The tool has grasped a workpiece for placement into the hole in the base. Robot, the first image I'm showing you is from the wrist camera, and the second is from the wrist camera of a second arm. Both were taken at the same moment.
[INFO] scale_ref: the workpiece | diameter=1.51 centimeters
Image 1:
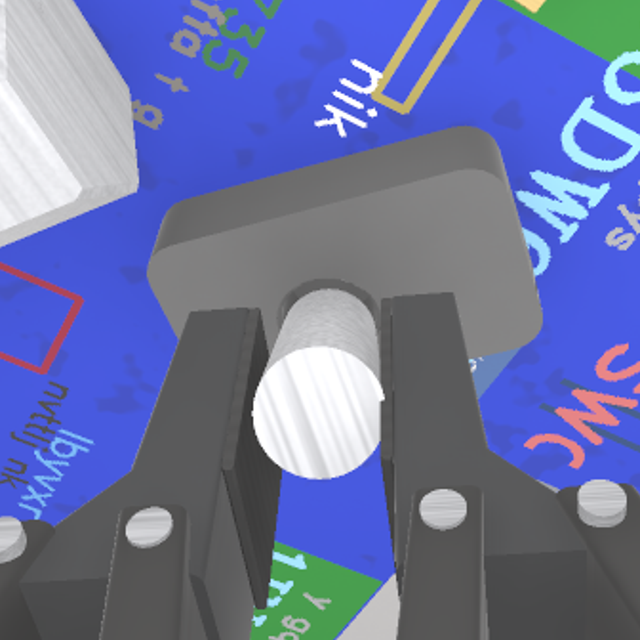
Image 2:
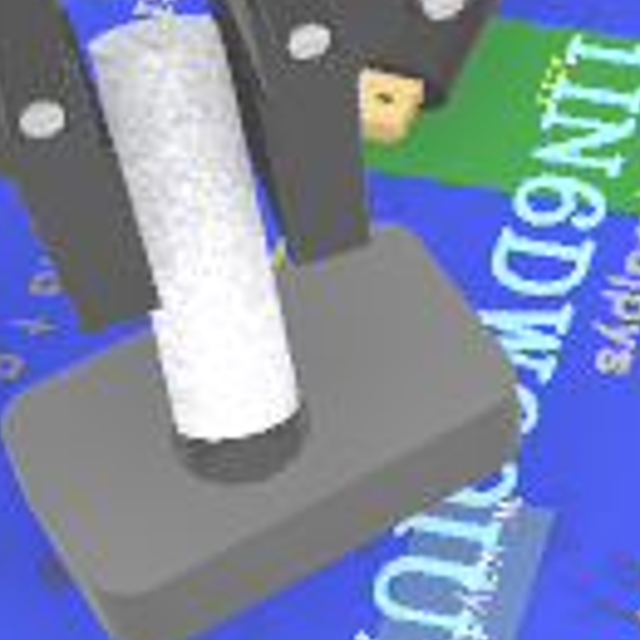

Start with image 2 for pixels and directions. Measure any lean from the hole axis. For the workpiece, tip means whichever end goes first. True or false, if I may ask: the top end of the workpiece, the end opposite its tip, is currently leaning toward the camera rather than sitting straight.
False
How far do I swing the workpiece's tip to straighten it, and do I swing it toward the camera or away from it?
29°, away from the camera
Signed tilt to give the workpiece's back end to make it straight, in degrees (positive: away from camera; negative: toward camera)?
-29°
